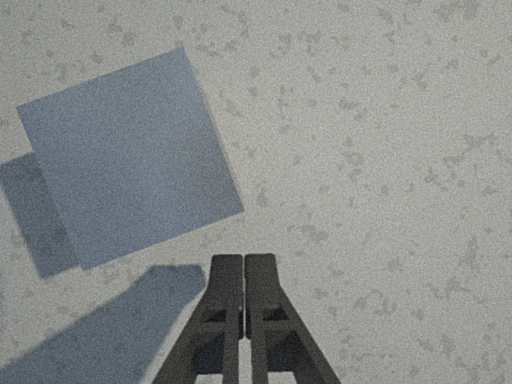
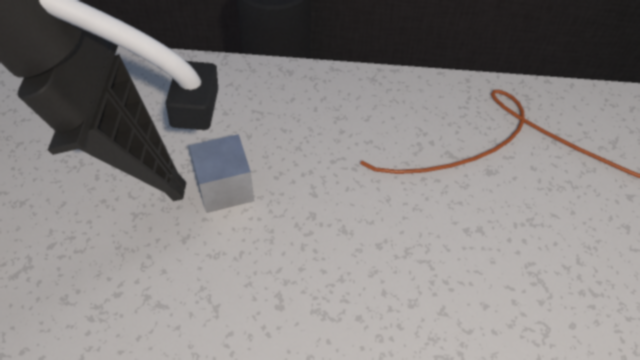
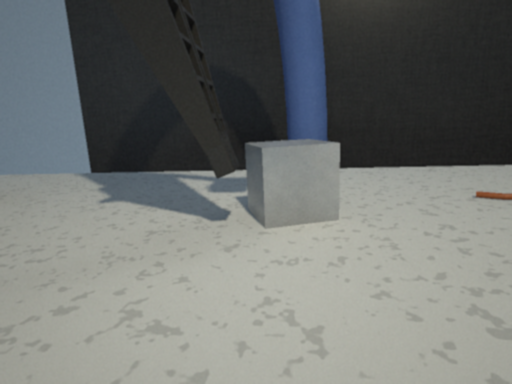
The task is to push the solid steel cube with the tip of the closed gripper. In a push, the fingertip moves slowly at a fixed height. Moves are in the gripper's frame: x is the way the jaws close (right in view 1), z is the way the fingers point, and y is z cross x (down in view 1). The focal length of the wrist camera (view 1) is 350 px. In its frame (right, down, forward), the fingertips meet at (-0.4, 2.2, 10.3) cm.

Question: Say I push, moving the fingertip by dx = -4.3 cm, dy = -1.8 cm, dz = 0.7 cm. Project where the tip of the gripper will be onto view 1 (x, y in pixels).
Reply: (92, 206)

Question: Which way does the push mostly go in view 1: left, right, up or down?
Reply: left

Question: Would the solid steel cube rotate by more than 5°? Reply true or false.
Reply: true

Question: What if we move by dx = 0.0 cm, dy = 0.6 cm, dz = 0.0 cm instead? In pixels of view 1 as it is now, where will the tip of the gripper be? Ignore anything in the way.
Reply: (243, 283)
